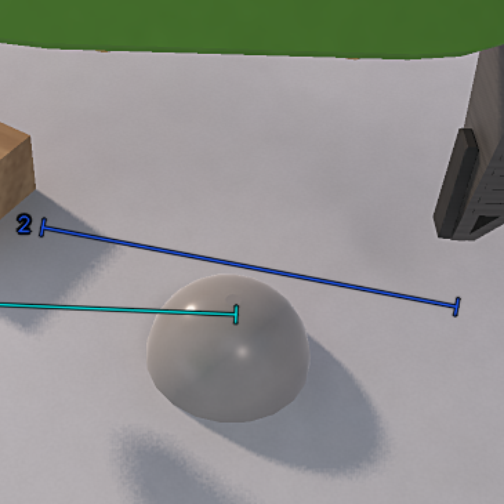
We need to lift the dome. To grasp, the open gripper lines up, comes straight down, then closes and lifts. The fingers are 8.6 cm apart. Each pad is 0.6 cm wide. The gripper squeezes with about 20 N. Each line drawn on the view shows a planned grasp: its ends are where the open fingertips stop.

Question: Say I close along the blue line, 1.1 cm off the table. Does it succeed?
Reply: No.
